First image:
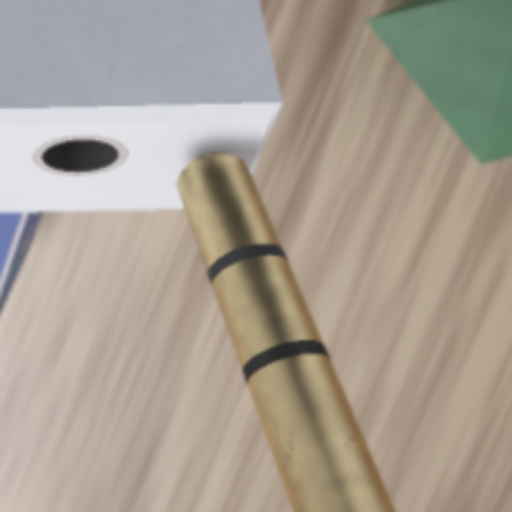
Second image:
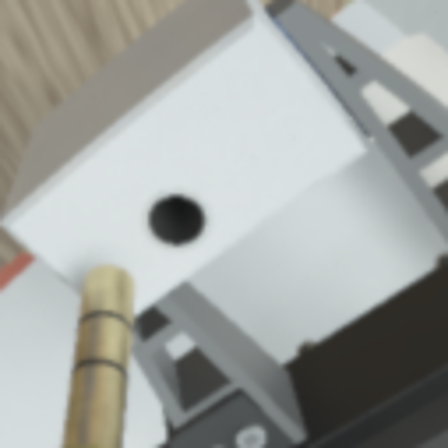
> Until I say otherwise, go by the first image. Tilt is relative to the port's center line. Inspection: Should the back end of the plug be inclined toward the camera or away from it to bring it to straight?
The back end should be inclined 7° away from the camera.
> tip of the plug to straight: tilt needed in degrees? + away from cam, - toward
-7°
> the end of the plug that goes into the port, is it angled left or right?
left
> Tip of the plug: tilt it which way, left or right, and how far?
11° to the right
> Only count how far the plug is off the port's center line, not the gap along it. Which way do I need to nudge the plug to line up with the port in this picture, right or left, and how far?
Left, 10.8 mm
